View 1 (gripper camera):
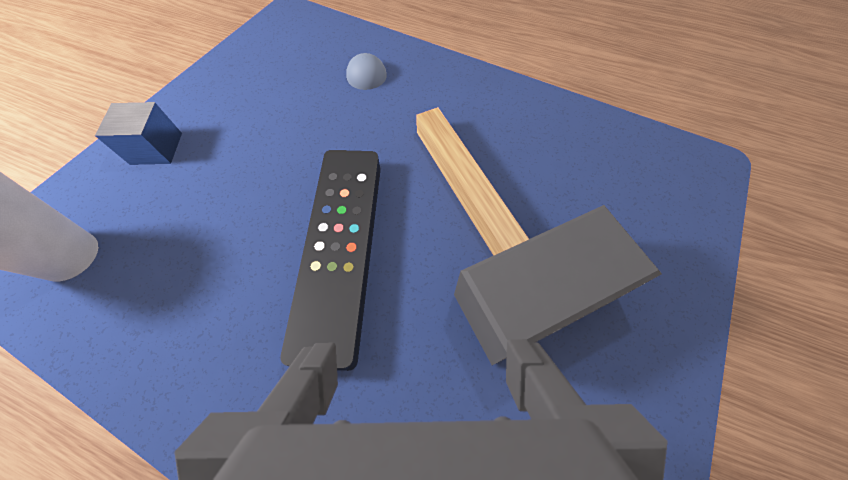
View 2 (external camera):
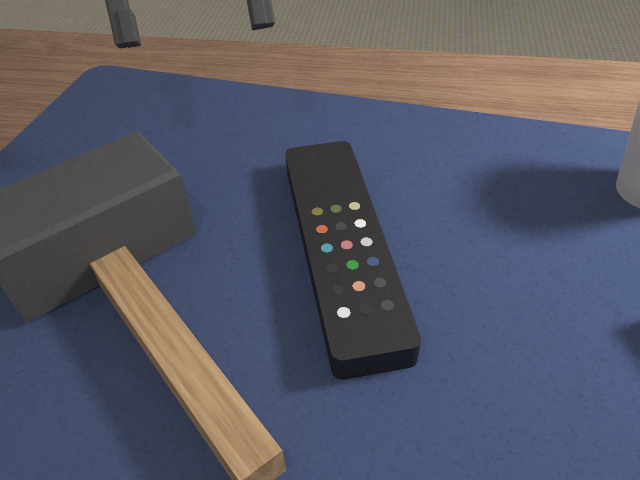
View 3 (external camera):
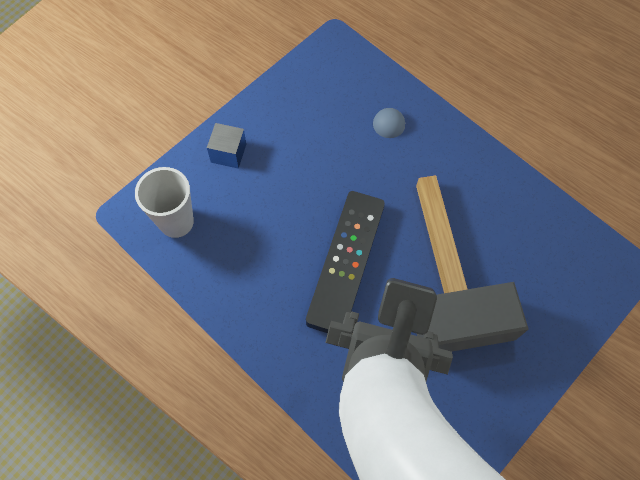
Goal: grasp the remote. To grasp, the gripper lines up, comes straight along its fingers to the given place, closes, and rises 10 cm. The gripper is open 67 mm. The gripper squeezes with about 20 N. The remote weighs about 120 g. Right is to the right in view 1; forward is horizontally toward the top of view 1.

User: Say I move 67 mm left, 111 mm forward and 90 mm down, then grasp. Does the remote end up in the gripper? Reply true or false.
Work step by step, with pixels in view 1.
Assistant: Open fingertips: (293, 226) and (379, 225)
Their height above the table: 16 mm
Way in: clear.
The fingers overlap it by 9 mm from their tips.
Width at the pads: 47 mm
Once gripped, the pads press on it head-on.
Weight: about 120 g
Center of mass: (339, 247)
The pads can hold that.
Answer: true

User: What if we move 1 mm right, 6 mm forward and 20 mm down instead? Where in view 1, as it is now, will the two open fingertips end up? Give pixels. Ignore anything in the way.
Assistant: (349, 355) and (495, 352)
